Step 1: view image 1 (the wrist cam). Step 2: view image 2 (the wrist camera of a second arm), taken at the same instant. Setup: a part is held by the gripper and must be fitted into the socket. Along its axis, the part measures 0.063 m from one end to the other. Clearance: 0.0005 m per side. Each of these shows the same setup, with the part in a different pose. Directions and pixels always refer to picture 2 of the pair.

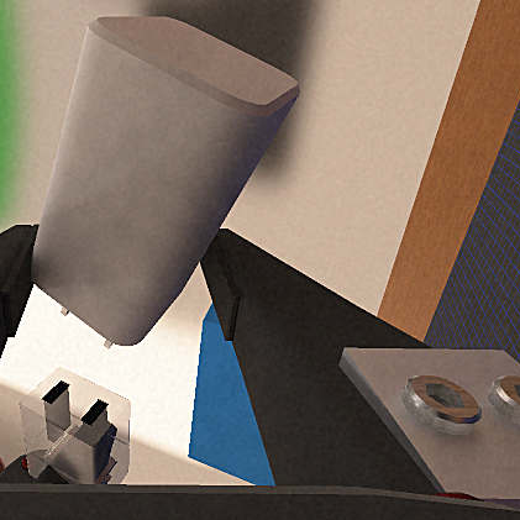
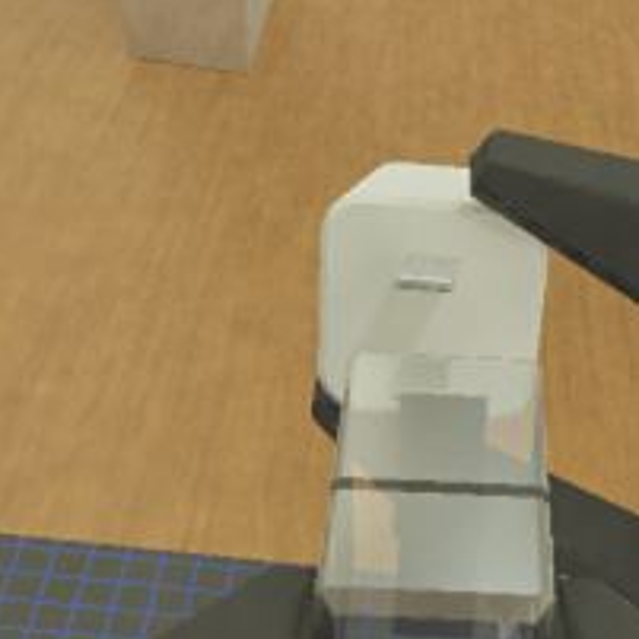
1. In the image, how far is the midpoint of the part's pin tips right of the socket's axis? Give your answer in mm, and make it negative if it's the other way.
-3
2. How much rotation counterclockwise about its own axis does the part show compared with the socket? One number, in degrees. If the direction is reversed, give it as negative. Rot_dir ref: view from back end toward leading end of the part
1
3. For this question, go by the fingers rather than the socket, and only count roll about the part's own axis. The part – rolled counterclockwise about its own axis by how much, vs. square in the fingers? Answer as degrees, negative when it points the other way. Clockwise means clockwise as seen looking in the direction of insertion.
-32
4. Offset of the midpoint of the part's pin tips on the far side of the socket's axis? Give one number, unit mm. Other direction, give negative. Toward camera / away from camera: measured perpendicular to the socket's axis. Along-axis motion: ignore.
4
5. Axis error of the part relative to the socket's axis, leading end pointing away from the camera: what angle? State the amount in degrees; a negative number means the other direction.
-22
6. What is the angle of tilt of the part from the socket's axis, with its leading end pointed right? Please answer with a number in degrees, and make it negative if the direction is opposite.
-3
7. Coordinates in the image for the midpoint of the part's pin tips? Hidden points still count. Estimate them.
[421, 341]
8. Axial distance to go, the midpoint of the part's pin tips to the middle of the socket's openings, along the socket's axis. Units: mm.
25 mm

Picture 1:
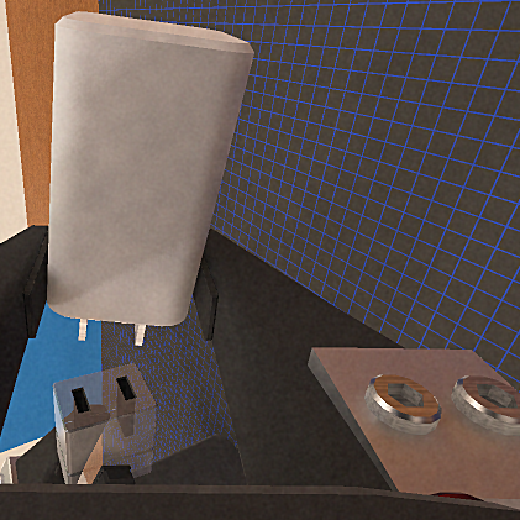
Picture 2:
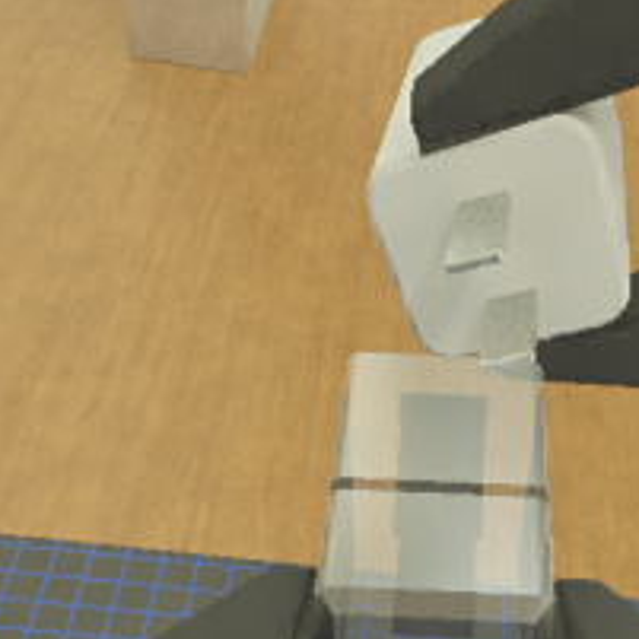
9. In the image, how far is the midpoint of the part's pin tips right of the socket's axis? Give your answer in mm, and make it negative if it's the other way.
5
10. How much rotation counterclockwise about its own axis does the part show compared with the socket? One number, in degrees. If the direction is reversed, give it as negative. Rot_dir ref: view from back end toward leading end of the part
-20
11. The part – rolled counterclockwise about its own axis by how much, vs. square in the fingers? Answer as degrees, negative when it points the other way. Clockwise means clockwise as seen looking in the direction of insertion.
0
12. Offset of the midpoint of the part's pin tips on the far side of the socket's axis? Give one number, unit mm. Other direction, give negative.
0
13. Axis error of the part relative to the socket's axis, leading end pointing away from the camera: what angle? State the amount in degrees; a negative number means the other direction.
-4
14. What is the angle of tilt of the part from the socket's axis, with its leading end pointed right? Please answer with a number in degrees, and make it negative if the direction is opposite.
-4
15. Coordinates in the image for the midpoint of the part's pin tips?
[491, 315]
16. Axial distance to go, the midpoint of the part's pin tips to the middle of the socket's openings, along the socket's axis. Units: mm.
25 mm

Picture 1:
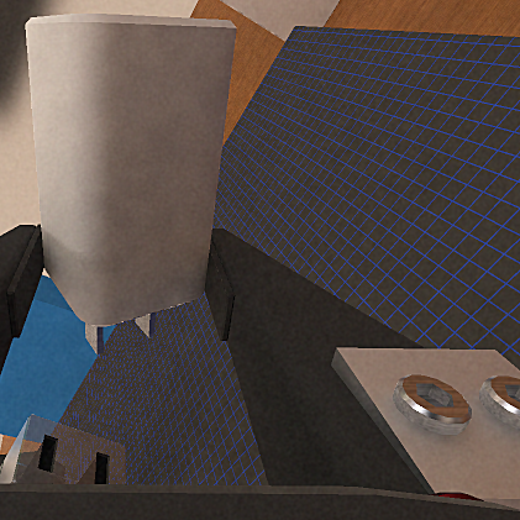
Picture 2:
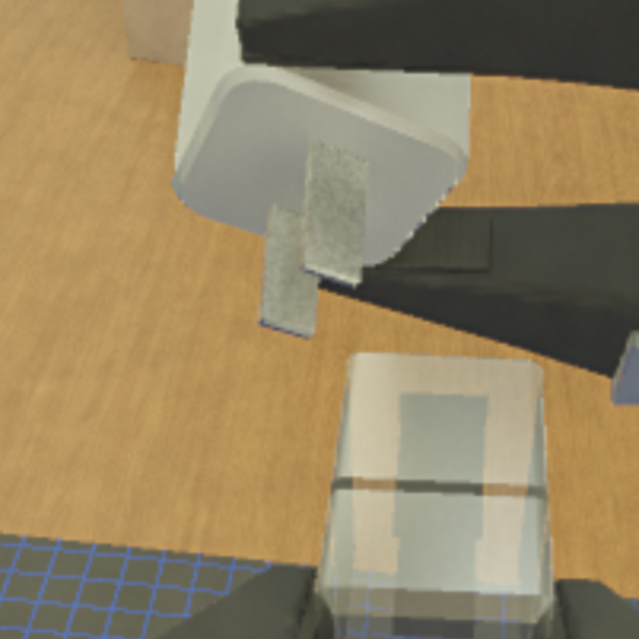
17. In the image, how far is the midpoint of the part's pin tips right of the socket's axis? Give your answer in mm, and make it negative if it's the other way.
-15
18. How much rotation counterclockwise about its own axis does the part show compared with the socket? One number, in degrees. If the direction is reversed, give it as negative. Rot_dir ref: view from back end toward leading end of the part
27
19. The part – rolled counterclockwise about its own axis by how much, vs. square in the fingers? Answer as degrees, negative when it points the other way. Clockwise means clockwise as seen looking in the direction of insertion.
27
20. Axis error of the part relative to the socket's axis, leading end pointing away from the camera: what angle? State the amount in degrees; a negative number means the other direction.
26
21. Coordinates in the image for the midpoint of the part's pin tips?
[307, 306]
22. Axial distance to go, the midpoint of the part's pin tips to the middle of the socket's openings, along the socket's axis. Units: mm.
23 mm

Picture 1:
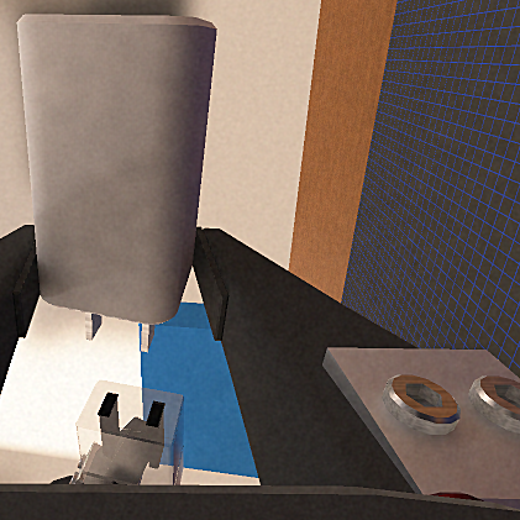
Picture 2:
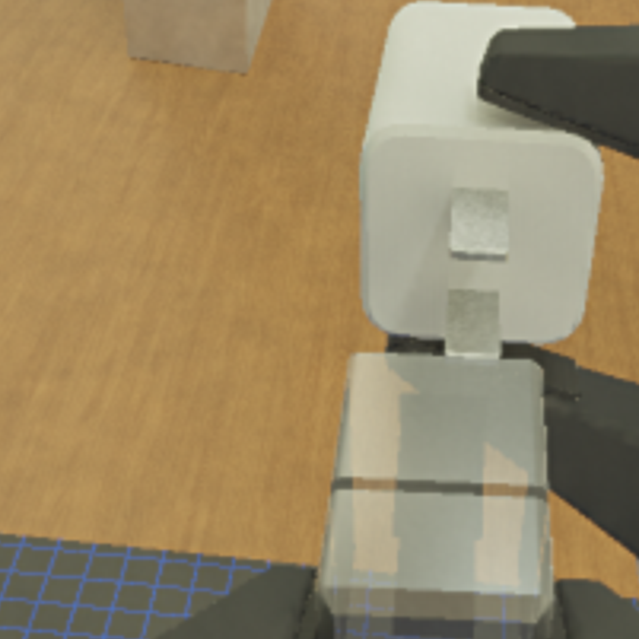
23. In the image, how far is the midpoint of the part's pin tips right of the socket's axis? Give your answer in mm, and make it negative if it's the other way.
3
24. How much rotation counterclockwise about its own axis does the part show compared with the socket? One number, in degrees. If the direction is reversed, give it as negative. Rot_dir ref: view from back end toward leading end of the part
0
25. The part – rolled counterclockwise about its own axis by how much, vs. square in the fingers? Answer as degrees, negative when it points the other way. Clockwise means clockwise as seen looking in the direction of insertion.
-17
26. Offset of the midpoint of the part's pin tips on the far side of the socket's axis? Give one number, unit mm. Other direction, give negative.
-1
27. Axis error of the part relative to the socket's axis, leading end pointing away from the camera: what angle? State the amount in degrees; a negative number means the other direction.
-4
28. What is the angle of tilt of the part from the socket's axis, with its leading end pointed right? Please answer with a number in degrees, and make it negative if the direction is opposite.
0
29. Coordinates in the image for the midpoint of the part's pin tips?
[475, 310]
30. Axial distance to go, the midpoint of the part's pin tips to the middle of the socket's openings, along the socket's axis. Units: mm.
25 mm

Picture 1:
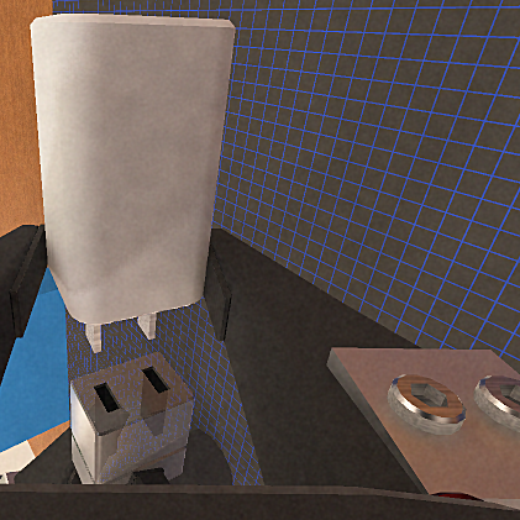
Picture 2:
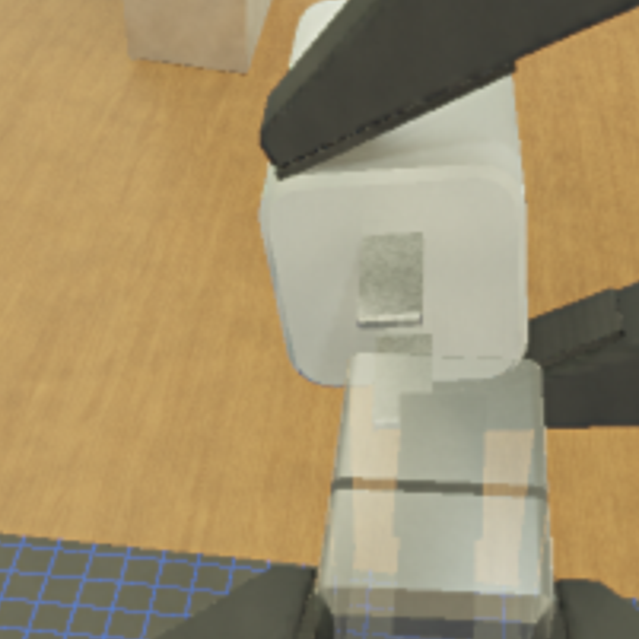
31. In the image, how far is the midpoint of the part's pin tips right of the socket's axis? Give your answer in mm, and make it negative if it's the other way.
-5
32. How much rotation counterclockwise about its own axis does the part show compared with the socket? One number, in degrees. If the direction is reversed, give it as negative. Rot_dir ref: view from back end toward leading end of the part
-6
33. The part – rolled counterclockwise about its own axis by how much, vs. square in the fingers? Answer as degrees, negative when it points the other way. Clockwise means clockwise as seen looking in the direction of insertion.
21
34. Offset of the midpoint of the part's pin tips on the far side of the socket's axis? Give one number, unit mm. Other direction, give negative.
-1
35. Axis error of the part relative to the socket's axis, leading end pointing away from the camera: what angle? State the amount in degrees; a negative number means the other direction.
1
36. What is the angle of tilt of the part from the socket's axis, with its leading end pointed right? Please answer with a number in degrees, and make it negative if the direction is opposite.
2
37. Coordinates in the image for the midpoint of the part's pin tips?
[396, 376]
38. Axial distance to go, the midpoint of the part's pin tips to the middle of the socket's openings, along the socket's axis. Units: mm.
11 mm
